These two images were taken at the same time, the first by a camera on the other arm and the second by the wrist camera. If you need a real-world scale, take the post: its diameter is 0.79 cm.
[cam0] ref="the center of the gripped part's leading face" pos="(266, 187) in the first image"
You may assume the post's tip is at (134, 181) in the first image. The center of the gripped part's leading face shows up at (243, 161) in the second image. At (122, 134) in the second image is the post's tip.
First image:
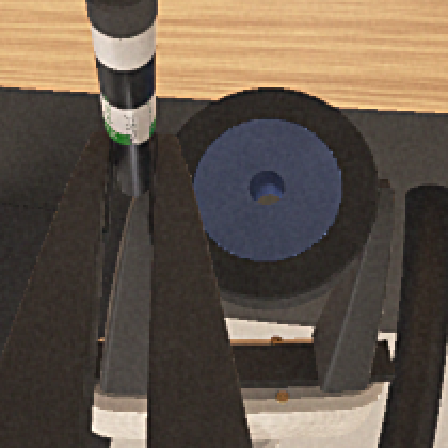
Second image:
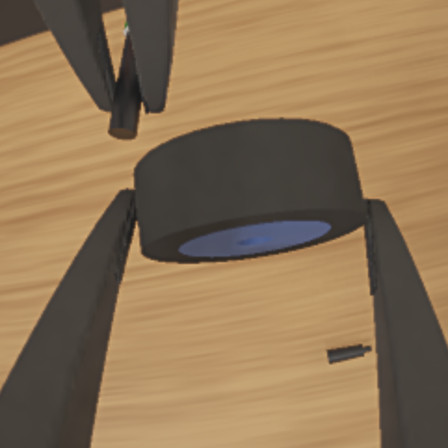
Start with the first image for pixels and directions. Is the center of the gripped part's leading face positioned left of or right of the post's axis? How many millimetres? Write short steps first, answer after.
Leading end at (266, 187), post at (134, 181)
Gap along the axis ≈ 5.7 mm
Pushed straight on, it lands at (270, 178)
Its miss has a component of 133.5 px right
Scale that way ≈ 4.26 px/mm
Offset = 133.5 / 4.26 = 31.3 mm
Answer: 31.3 mm right
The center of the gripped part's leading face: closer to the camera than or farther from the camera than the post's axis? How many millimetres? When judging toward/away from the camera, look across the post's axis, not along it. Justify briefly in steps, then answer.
The first image: leading end at (266, 187), post at (134, 181)
The second image: leading end at (243, 161), post at (122, 134)
Let g be the gap along the axis, d the offset away from the first image's camera, and s the offset to the right in the first image
s ≈ 31.4 mm
In the first image it looks 4.2 mm out along the axis: 0.36 g - 0.89 d + 0.27 s = 4.2
In the second image it looks 2.1 mm out along the axis: 0.92 g + 0.34 d - 0.17 s = 2.1
Solving: g = 5.5 mm, d = 7.0 mm
Answer: 7.0 mm farther
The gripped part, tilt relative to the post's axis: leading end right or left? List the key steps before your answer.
Leading end at (266, 187)
20 mm back along its center line: (269, 209)
If it were straight, that would be at (255, 212)
The difference has a component of 13.6 px right
At about 3.62 px/mm, that's 13.6 / 3.62 = 3.8 mm
Its back end leans asin(3.8 / 20) = 11° that way, so its leading end points left
Answer: Left
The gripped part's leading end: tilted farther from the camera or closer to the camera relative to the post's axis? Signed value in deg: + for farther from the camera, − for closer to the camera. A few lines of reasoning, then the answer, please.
Leading end at (266, 187)
20 mm back along its center line: (269, 209)
If it were straight, that would be at (255, 212)
The difference has a component of 5.6 px farther from the camera
At about 3.42 px/mm, that's 5.6 / 3.42 = 1.6 mm
Its back end leans asin(1.6 / 20) = 5° that way, so its leading end points closer to the camera
Answer: -5
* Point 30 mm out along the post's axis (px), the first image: (137, 220)
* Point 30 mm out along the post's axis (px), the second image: (106, 246)
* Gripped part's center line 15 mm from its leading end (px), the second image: (251, 218)
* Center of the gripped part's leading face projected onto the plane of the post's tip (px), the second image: (244, 141)
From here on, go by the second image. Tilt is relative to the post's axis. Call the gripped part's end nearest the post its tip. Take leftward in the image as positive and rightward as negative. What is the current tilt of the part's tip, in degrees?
12°
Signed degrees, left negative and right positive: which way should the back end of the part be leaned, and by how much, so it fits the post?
-12°
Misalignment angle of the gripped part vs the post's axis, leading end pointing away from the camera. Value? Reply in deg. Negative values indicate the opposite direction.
-1
